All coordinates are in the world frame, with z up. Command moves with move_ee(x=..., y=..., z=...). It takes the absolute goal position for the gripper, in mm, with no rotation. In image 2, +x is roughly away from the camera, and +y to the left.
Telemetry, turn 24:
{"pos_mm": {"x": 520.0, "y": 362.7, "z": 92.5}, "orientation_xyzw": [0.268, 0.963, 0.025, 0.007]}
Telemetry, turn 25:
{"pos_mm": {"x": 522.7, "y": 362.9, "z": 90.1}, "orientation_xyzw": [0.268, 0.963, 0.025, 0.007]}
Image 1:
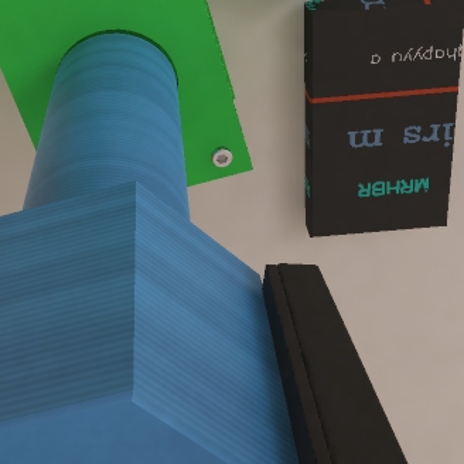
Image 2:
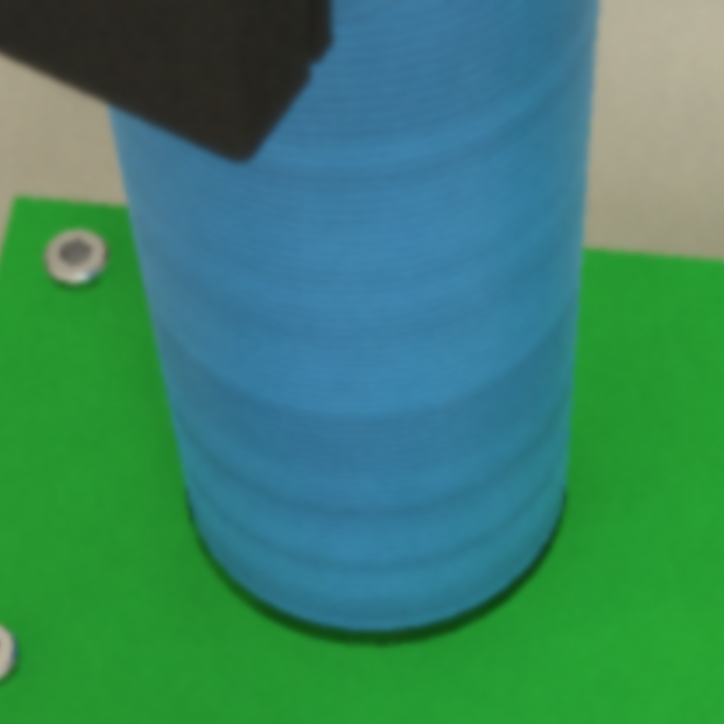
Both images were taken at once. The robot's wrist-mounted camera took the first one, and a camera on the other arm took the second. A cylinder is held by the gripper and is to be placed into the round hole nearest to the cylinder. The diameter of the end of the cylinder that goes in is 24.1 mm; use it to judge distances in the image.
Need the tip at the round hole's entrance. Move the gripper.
move_ee(x=522.6, y=363.0, z=88.6)

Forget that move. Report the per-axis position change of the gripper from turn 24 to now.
{"x": 2.7, "y": 0.2, "z": -2.4}

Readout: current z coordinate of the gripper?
90.1 mm
